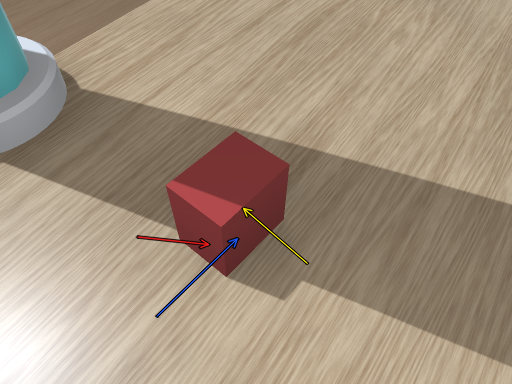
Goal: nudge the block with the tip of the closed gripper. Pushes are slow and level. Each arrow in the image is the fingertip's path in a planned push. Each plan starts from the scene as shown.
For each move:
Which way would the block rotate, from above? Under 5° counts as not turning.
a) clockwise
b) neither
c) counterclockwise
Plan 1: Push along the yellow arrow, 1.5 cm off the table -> c
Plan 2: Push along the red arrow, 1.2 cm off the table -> c
